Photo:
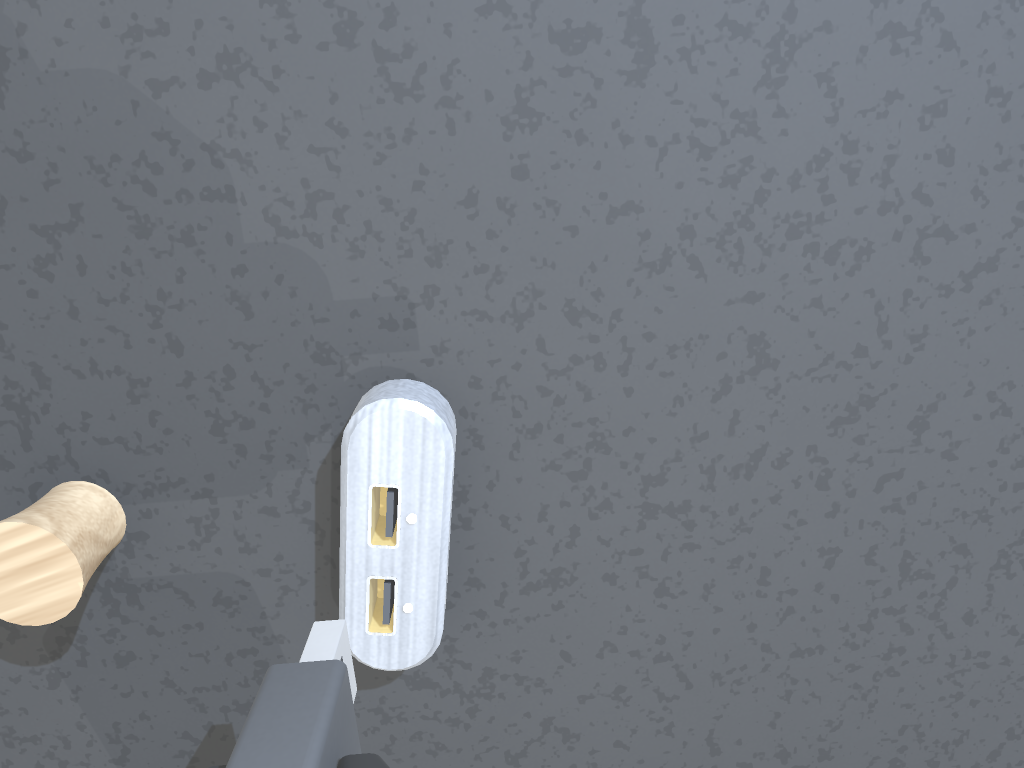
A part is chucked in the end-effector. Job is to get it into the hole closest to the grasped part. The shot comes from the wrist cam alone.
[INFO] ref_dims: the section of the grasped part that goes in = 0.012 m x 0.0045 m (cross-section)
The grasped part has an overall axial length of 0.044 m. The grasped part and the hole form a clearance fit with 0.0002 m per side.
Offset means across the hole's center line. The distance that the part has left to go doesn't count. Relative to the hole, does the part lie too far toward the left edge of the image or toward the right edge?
It lies too far toward the left edge.

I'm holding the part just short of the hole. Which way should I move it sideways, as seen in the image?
Right.

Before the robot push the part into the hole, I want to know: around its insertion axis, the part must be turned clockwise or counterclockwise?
Clockwise

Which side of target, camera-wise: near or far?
Far.

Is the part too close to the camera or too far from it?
Too far

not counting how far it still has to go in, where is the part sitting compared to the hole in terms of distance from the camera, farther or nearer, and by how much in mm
farther, 1.2 mm
